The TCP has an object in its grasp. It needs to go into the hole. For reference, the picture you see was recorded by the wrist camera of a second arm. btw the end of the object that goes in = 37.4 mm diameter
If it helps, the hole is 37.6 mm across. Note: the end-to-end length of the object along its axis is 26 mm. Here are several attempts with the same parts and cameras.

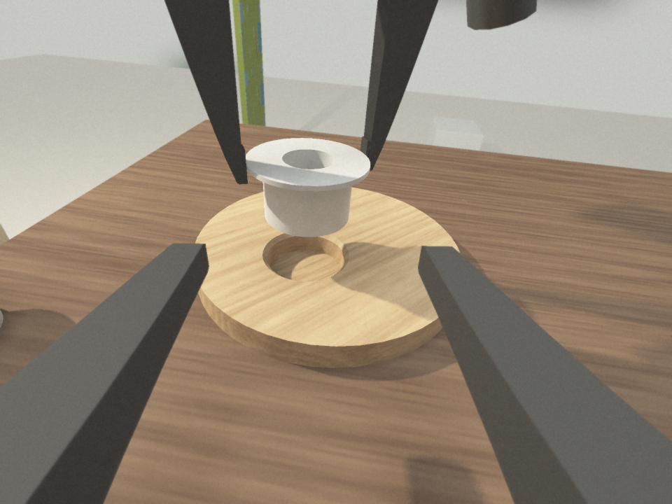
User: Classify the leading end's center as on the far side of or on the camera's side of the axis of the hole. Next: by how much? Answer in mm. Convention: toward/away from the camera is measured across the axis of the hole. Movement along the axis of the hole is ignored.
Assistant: 0.0 mm

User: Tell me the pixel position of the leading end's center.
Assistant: x=307, y=213

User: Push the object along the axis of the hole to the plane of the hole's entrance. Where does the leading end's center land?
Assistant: x=306, y=253

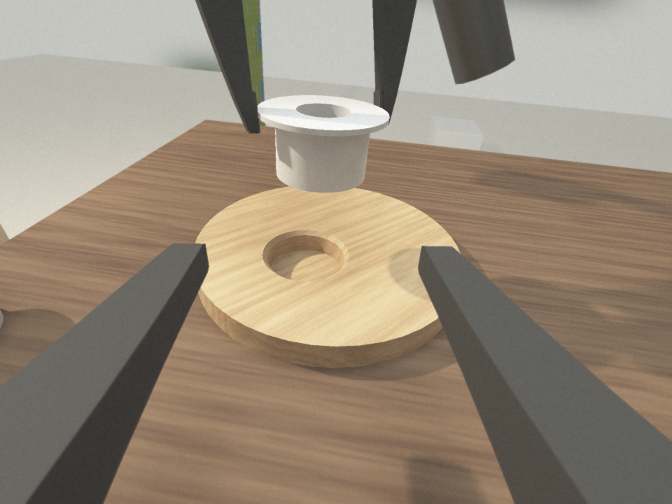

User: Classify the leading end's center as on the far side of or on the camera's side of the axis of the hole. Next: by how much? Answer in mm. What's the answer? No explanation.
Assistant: 2.9 mm to the far side

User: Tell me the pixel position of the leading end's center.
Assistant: x=320, y=173

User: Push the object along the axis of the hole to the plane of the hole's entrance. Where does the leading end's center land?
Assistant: x=317, y=250

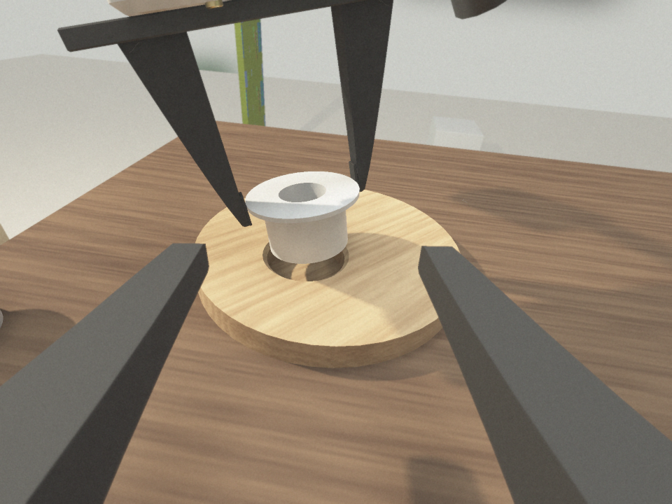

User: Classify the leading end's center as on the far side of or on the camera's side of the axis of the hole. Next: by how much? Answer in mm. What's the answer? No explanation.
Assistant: 2.6 mm to the far side

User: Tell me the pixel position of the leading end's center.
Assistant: x=309, y=241

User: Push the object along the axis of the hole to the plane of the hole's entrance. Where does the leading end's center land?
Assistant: x=308, y=250

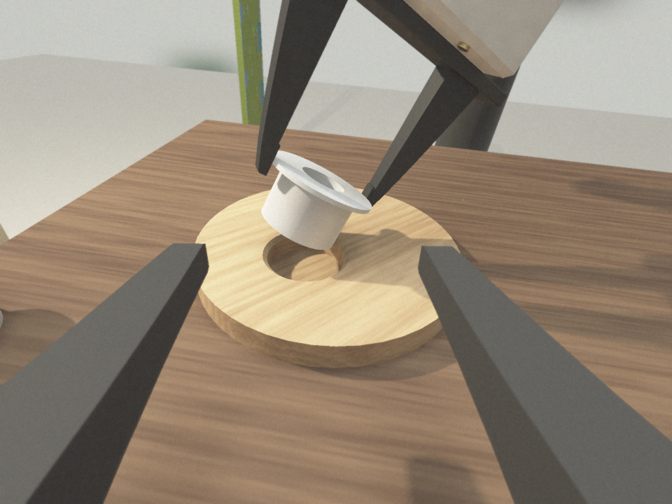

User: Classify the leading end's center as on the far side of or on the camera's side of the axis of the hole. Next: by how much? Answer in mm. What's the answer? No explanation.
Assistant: 5.2 mm to the far side

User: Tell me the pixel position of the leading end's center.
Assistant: x=298, y=226

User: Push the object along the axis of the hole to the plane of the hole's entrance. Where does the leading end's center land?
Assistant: x=297, y=246

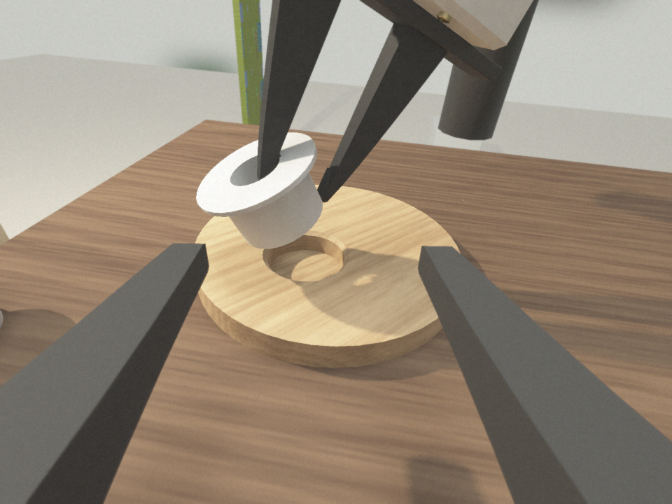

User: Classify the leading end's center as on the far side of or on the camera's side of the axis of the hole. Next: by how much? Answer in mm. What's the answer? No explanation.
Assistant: 3.7 mm to the camera's side

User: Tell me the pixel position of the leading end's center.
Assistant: x=282, y=217

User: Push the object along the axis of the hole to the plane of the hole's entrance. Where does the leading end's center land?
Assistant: x=283, y=257
